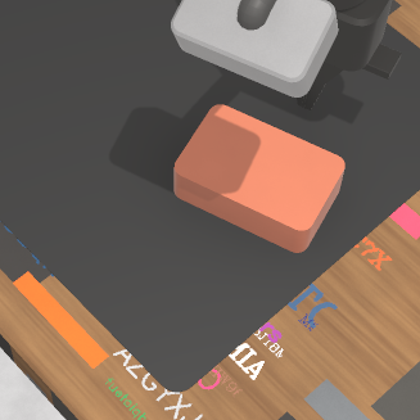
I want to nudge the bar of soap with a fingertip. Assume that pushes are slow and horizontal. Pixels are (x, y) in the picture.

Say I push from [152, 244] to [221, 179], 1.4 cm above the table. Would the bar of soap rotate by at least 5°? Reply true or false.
true
